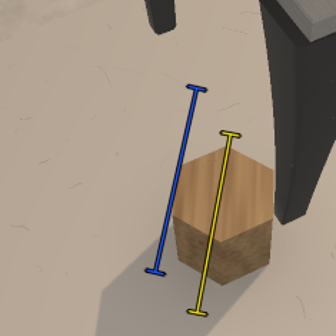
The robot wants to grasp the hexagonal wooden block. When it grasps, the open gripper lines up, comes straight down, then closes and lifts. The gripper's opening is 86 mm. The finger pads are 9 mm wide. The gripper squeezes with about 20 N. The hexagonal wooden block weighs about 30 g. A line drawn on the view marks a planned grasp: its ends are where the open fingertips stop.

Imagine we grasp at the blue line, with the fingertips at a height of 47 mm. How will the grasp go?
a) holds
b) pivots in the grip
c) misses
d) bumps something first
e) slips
c
